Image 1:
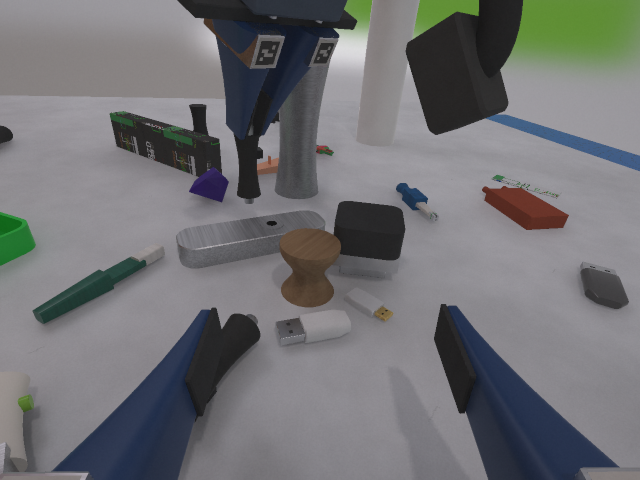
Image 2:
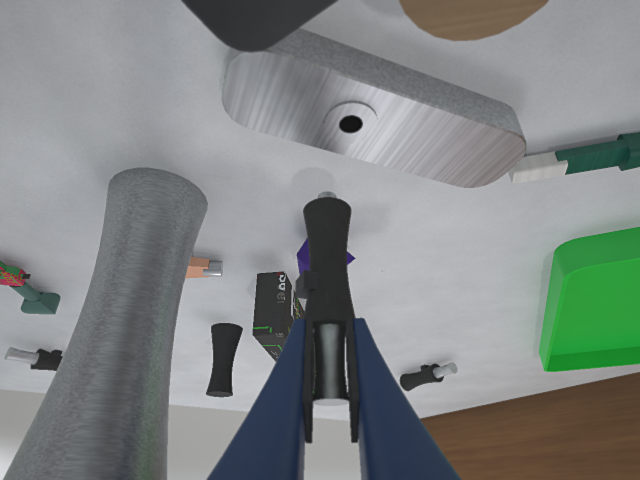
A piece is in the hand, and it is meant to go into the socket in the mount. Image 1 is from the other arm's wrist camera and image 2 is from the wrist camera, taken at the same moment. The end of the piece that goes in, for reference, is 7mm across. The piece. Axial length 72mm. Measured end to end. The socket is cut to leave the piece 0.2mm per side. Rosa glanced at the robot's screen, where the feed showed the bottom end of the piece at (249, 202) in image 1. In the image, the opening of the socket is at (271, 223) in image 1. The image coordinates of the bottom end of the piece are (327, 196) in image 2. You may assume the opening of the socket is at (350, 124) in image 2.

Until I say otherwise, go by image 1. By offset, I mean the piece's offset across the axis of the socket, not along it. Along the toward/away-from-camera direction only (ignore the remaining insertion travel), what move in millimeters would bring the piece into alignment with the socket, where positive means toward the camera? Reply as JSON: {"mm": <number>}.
{"mm": 30.3}

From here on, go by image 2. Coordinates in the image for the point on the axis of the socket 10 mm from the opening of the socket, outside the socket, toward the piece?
(352, 148)

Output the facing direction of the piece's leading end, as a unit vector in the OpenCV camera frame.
[-0.01, -0.85, 0.53]

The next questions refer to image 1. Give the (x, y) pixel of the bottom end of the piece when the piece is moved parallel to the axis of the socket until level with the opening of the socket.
(249, 204)

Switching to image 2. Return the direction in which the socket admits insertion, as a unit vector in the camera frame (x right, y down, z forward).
[-0.01, -0.85, 0.53]

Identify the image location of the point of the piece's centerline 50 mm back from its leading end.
(329, 326)

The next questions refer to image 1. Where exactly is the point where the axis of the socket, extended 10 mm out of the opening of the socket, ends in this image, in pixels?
(271, 210)

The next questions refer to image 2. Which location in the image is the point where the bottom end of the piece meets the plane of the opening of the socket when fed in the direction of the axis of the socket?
(326, 193)

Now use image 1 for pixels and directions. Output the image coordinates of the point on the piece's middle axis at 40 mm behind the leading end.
(247, 149)

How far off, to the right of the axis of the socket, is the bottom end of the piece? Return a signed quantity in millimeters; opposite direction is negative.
-15.6

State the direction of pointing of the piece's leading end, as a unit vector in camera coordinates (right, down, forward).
[-0.07, 0.86, 0.51]

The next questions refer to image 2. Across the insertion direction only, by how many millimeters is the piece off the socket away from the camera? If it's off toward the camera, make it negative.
+32.9 mm
